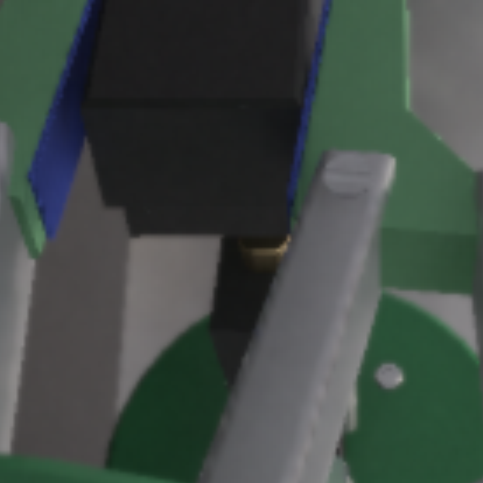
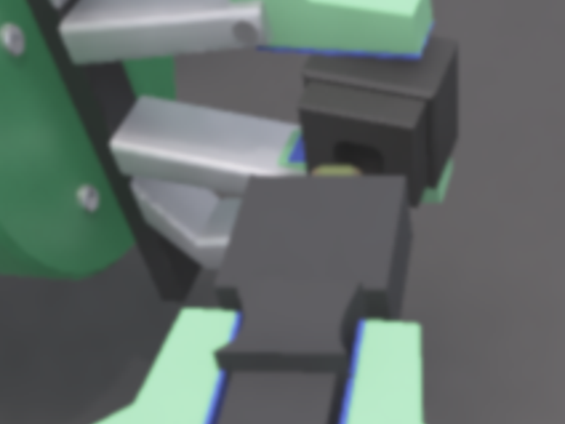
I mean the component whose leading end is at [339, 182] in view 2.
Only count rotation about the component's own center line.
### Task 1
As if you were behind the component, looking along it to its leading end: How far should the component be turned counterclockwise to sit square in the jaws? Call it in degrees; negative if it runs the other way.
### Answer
-4

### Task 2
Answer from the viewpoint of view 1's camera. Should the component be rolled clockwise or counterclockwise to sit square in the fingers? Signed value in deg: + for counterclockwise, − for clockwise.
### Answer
4

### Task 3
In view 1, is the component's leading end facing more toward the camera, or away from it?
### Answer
Toward
